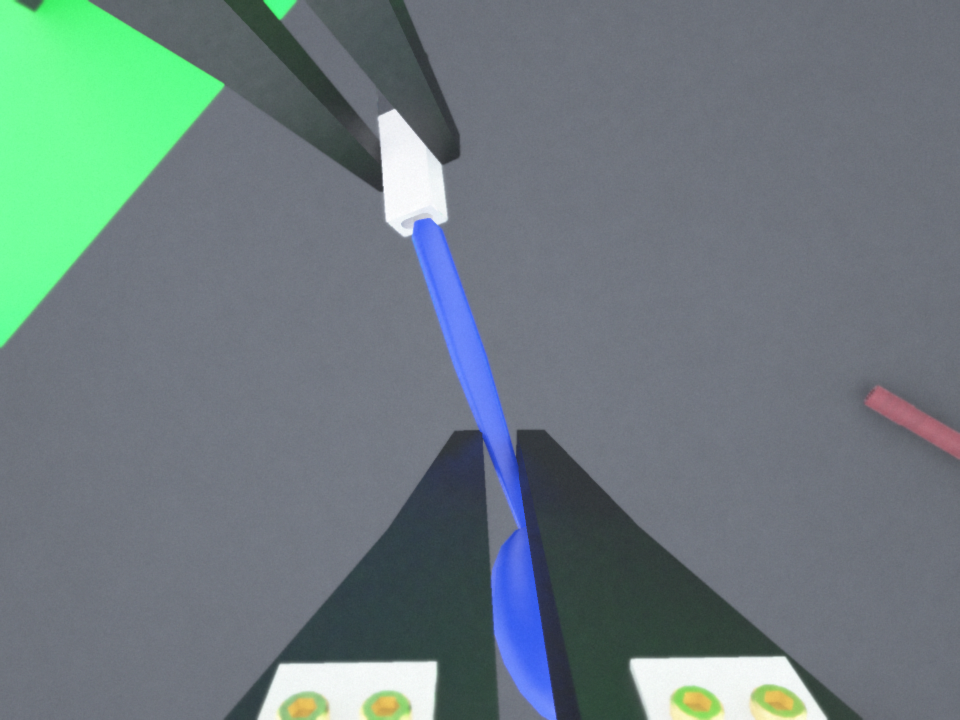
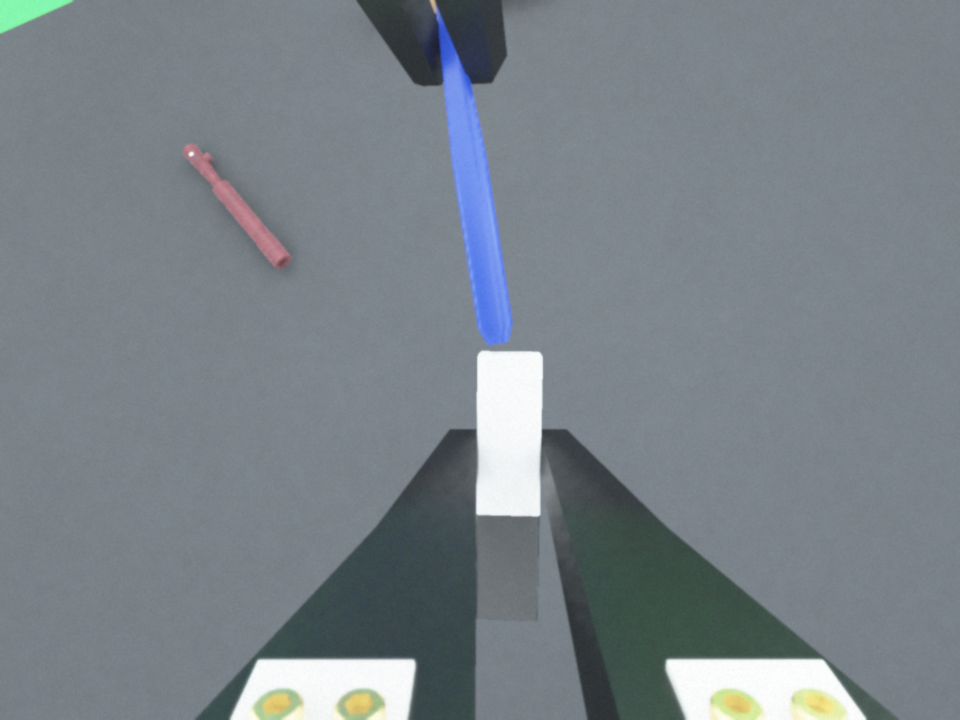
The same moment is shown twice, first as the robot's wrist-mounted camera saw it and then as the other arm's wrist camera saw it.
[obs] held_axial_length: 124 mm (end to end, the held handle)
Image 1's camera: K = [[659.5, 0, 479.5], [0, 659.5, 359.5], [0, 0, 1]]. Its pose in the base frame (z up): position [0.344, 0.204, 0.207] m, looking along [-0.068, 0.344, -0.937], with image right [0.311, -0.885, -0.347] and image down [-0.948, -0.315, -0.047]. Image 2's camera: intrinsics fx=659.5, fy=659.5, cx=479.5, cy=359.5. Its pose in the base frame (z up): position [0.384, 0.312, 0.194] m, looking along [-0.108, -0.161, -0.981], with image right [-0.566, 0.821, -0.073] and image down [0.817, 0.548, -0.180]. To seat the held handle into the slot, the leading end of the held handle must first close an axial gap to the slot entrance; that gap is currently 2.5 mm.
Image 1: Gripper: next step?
Tilt the held handle's rear end 11° left, pivoting on its leading end. Roll it 31° counterclockwise, as seen from its rear end. Shift the held handle 1 mm left and 3 mm farther from the camera. Then slide it straight in.
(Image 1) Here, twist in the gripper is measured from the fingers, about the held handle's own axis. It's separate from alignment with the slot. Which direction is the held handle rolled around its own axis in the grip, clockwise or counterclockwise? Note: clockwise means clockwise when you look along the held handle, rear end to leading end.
Clockwise
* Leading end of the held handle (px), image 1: (422, 221)
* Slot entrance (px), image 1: (417, 221)
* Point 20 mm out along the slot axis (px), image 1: (423, 285)
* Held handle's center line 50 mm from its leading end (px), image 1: (480, 391)
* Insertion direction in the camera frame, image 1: [-0.12, -0.92, 0.38]
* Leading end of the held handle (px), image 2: (497, 343)
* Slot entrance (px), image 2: (510, 353)
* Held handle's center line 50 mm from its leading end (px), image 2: (463, 123)
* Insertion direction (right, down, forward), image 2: [-0.01, 1.00, 0.09]
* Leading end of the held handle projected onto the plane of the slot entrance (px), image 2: (497, 354)
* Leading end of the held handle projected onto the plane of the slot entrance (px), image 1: (422, 213)
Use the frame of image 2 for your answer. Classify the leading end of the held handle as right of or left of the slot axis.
Left
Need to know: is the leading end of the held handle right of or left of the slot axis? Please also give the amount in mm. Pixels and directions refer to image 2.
Left, 3 mm
